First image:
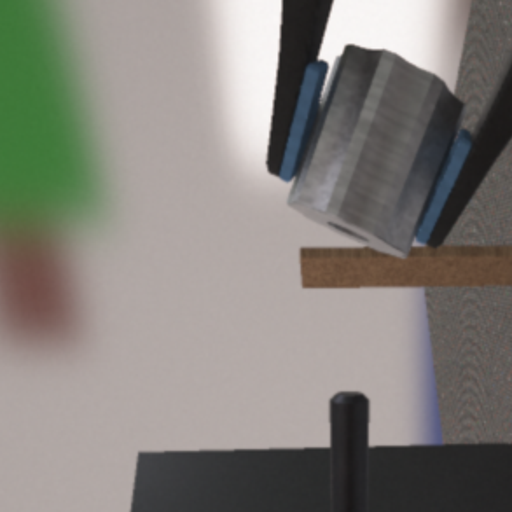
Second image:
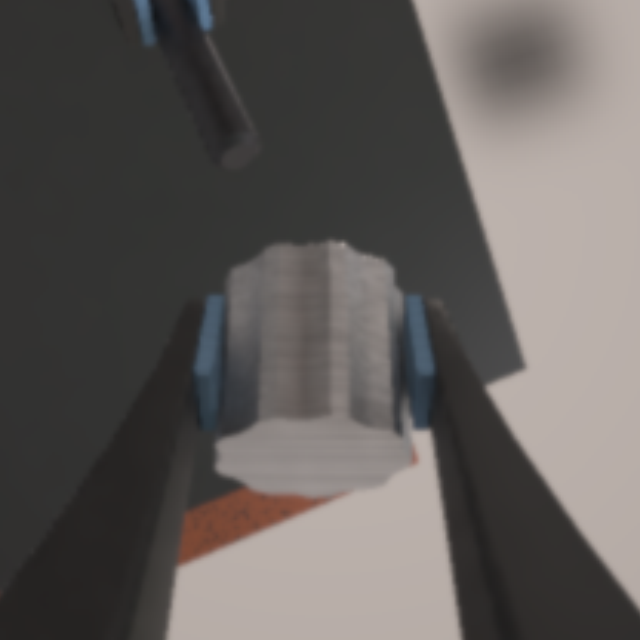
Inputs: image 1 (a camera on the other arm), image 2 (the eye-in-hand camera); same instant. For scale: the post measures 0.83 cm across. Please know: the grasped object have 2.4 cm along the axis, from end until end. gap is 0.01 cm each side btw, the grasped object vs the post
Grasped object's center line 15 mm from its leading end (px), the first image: (380, 144)
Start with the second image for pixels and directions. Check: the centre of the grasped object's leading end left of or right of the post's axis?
Right
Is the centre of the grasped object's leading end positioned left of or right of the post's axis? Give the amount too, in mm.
Right, 1.4 mm
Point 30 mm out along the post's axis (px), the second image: (310, 309)
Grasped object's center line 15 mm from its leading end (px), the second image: (312, 392)
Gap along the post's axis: 30.2 mm
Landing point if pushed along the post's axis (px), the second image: (238, 136)
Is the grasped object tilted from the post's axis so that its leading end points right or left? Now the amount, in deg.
Right, 22°
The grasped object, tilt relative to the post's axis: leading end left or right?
Right
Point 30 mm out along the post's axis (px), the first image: (349, 235)
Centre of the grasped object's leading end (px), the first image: (348, 231)
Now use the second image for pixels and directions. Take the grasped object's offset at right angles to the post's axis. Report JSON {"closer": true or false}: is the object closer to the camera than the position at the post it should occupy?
{"closer": true}
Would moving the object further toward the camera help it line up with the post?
No
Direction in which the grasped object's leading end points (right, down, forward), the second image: [-0.01, -0.79, 0.61]
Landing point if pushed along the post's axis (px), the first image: (348, 397)
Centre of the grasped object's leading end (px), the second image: (313, 291)
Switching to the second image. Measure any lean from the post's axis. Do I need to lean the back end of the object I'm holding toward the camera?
No.
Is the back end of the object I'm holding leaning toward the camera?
Yes.
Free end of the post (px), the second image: (238, 157)
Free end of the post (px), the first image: (349, 393)
